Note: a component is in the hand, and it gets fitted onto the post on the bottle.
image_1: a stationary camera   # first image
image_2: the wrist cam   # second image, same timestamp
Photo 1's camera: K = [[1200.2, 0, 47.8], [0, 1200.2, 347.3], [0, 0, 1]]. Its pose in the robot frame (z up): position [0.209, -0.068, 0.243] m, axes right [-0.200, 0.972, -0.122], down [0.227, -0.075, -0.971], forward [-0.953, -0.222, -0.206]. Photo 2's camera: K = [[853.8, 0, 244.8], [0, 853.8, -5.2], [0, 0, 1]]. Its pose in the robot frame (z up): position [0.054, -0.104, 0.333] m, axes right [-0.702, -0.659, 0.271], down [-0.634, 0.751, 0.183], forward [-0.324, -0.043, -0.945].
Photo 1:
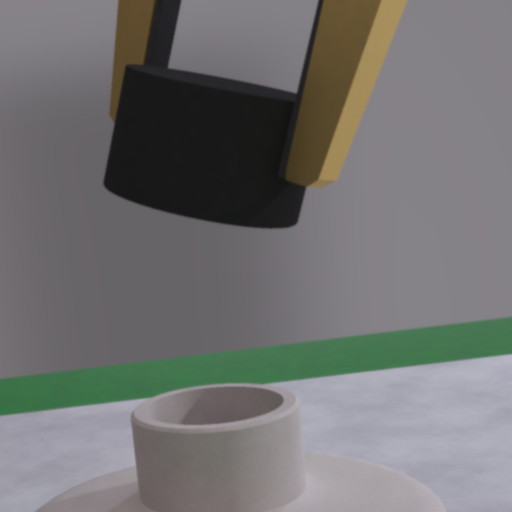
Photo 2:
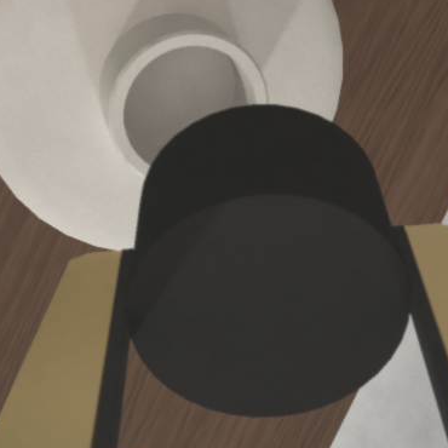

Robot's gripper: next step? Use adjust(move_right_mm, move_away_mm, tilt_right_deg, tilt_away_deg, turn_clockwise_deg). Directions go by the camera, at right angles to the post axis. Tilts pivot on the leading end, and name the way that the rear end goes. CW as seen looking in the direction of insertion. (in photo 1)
adjust(-0.9, -4.0, -18, 4, 0)

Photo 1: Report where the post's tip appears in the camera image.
[213, 404]

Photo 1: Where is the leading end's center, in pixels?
[199, 203]

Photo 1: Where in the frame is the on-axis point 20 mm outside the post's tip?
[203, 297]

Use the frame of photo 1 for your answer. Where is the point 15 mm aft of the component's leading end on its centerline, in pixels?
[217, 119]

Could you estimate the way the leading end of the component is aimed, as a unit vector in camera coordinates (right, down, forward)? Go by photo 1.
[-0.17, 0.94, 0.29]

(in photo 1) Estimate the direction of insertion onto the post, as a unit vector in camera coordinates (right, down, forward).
[0.12, 0.97, 0.21]

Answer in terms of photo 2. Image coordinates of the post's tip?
[191, 111]

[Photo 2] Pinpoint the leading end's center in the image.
[260, 207]

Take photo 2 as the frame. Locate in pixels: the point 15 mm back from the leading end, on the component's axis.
[266, 278]

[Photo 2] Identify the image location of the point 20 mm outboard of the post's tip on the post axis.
[216, 149]

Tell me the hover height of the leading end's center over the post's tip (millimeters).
36.5

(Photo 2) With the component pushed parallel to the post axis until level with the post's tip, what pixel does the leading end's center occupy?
[204, 126]

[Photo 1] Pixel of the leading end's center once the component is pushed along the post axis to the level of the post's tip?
[218, 398]

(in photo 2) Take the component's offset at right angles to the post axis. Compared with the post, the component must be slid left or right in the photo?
Left

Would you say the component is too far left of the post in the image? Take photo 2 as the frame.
No
